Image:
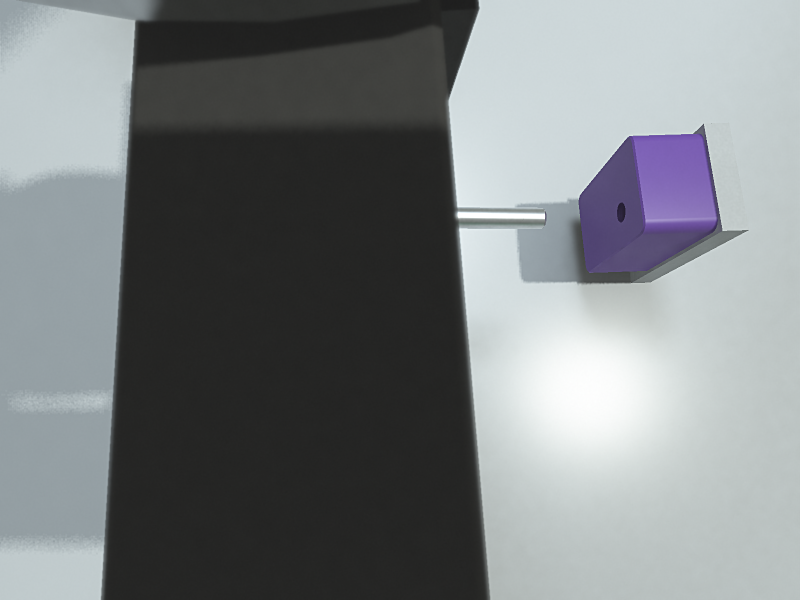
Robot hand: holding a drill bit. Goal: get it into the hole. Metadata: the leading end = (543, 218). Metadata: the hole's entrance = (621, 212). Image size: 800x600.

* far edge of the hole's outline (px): (616, 212)
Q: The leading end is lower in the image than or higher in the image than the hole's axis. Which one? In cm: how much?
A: 0.09 cm lower
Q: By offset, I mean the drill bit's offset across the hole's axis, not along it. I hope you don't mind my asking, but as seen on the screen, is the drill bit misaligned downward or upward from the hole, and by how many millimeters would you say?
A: Downward, 0.9 mm
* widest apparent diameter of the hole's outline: 20 px
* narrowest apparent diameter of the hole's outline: 9 px
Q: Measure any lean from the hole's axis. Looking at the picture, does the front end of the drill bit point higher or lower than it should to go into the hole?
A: lower
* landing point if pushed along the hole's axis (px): (650, 215)
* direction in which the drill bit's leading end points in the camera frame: [1.00, 0.00, 0.05]
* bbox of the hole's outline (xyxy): [616, 202, 625, 222]
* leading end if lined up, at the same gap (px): (526, 215)
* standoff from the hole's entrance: 2.71 cm
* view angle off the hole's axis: 67°
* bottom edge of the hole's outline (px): (620, 222)
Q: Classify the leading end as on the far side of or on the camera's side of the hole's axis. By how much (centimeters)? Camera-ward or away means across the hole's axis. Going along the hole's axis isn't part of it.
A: 1.74 cm to the camera's side
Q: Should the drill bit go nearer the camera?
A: No
